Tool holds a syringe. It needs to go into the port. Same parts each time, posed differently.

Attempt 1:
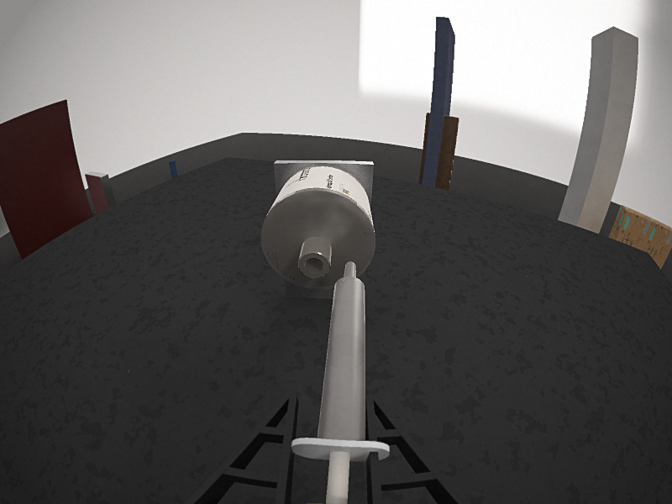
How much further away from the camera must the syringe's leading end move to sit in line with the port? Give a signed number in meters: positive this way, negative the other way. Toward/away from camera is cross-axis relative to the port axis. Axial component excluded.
+0.0014
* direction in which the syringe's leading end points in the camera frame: [0.07, -0.54, 0.84]

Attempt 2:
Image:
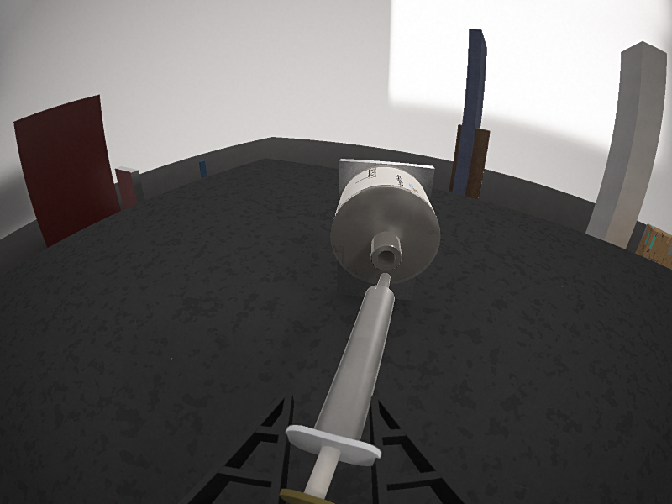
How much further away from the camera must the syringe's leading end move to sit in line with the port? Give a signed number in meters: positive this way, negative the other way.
-0.0040
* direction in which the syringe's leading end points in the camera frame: [0.29, -0.46, 0.84]

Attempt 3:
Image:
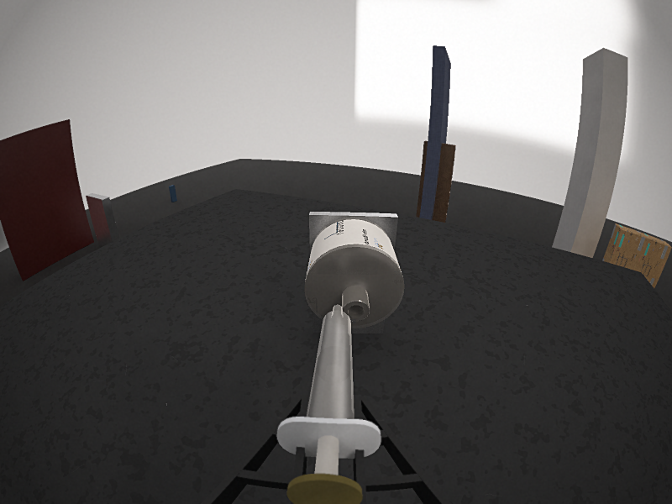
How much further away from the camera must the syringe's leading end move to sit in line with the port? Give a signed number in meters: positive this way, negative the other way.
+0.0086
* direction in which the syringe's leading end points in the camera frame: [0.03, -0.20, 0.98]

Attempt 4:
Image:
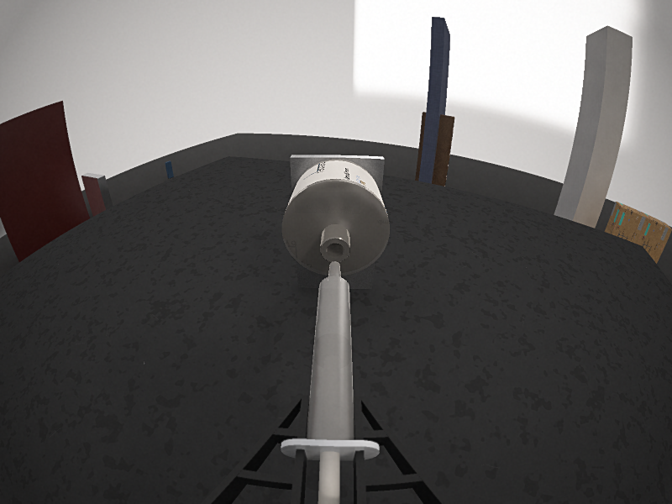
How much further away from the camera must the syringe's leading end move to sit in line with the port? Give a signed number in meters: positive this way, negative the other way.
0.0000
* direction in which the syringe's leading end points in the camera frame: [0.01, -0.54, 0.84]

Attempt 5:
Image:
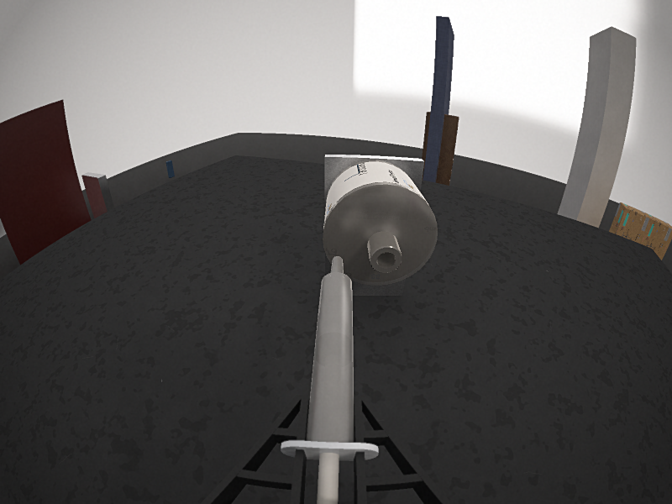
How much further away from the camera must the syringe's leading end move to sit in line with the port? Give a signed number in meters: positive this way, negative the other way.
+0.0030
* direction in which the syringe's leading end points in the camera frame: [0.03, -0.58, 0.82]

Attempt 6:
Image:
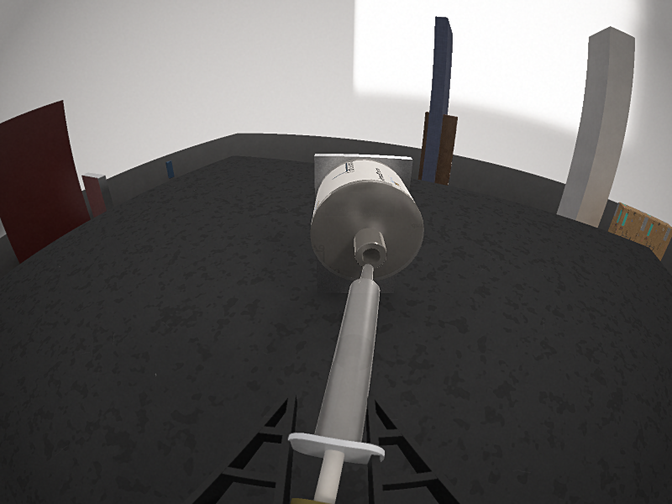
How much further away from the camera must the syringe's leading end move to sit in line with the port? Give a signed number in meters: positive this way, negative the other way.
-0.0028
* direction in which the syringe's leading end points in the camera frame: [0.18, -0.52, 0.83]

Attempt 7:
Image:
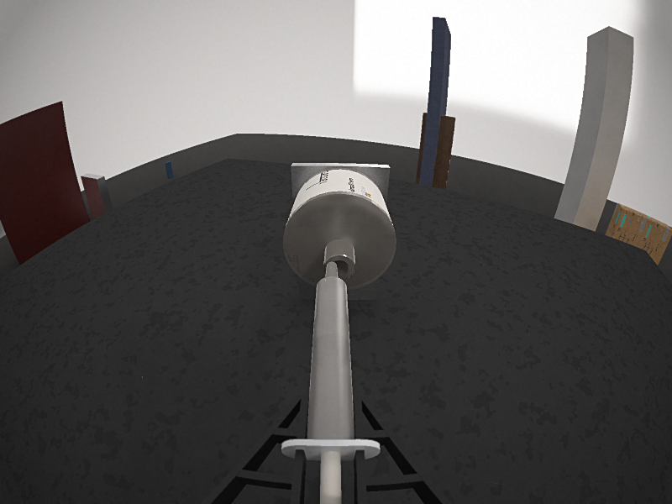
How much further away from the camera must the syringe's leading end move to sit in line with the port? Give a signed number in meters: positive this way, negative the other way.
+0.0024
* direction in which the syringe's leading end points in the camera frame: [-0.01, -0.54, 0.84]

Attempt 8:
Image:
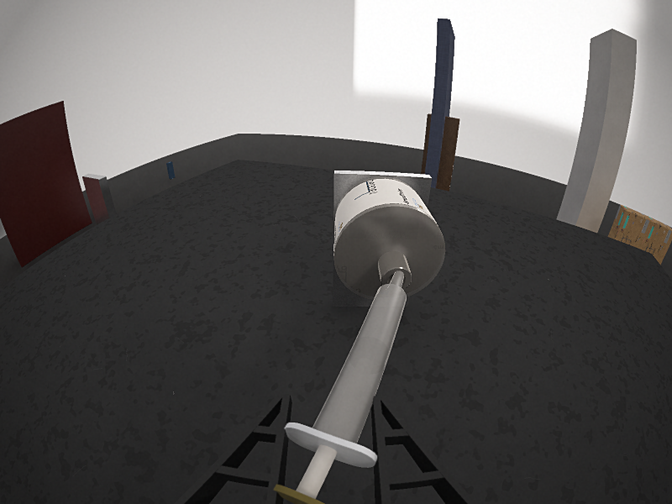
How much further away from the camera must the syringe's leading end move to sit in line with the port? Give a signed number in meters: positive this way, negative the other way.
+0.0042
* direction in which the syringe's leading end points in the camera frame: [0.37, -0.48, 0.80]
